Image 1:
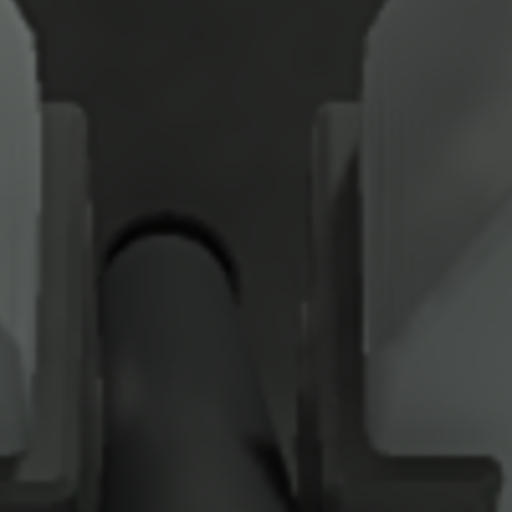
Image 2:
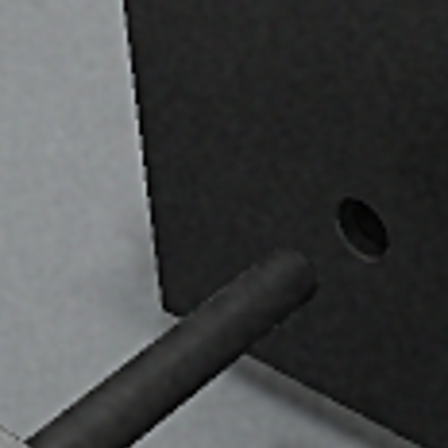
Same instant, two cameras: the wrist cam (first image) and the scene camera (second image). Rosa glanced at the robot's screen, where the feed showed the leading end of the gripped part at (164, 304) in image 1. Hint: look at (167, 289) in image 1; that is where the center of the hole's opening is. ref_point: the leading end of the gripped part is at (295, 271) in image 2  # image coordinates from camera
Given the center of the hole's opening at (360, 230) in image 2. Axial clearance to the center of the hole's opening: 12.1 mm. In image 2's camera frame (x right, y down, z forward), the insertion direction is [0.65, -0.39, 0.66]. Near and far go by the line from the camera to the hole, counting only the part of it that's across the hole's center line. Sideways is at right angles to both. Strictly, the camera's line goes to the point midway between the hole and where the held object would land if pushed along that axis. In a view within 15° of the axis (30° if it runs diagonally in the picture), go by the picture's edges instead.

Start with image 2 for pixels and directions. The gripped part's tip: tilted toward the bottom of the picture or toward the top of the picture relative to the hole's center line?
up
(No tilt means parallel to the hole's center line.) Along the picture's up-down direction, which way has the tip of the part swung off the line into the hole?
Upward
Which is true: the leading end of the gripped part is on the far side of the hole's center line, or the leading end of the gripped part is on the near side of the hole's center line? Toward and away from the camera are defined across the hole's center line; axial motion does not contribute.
near side
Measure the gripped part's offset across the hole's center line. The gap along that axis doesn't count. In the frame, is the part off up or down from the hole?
up
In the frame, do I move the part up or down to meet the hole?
down
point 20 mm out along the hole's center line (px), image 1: (162, 348)
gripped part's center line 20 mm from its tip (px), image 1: (175, 371)
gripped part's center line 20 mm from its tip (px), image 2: (183, 360)
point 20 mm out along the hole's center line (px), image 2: (251, 311)
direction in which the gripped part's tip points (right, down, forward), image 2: [0.62, -0.40, 0.68]
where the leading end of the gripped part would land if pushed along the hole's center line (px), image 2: (360, 223)
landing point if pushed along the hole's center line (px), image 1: (167, 272)
